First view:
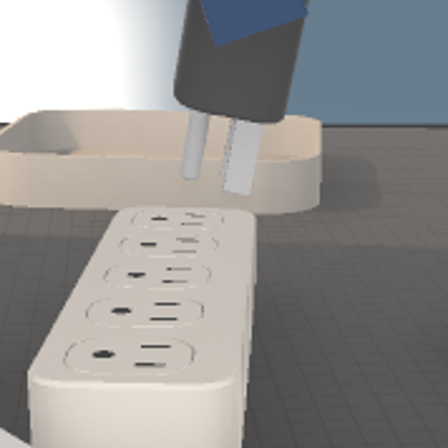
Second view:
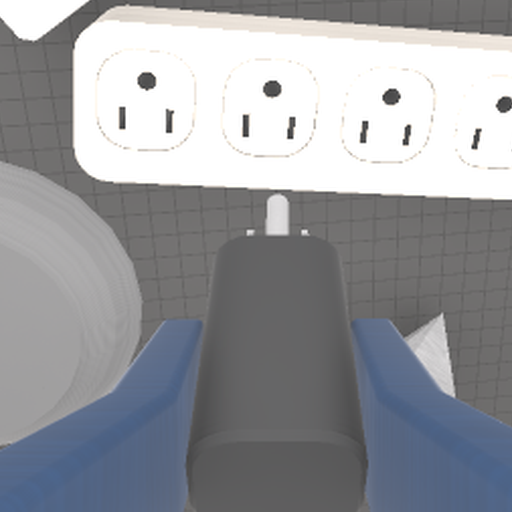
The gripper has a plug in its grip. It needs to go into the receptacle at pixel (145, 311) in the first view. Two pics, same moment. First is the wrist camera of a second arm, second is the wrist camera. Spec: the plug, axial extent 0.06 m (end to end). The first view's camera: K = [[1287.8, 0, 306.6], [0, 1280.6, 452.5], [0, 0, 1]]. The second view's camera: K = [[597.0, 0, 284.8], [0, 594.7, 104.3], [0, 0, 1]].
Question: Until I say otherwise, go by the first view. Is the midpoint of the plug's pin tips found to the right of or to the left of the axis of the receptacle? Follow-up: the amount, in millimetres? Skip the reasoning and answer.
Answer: right, 16.9 mm
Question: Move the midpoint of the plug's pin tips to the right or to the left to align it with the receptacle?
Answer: left
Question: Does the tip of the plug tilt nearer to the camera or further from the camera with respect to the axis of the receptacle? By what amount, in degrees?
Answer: further, 5°
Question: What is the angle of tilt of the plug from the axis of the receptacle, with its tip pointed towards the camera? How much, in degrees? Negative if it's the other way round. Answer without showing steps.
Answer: -5
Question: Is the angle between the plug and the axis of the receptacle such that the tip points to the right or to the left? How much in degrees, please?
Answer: left, 10°
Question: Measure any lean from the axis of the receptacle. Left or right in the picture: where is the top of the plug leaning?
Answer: Right
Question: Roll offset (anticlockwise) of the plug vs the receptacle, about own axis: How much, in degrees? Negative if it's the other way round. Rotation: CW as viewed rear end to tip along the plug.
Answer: 6
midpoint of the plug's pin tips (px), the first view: (213, 181)
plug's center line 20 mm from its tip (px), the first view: (228, 99)
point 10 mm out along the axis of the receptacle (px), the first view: (144, 272)
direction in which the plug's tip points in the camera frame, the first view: [-0.21, 0.87, 0.45]
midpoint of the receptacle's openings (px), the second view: (270, 109)
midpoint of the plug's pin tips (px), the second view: (277, 221)
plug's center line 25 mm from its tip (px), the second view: (277, 304)
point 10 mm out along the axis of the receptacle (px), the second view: (273, 121)
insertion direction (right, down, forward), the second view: [-0.10, -0.31, 0.95]
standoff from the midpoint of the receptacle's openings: 32.4 mm
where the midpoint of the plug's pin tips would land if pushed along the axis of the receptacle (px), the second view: (267, 165)
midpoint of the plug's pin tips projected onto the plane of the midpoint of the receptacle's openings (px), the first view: (213, 311)
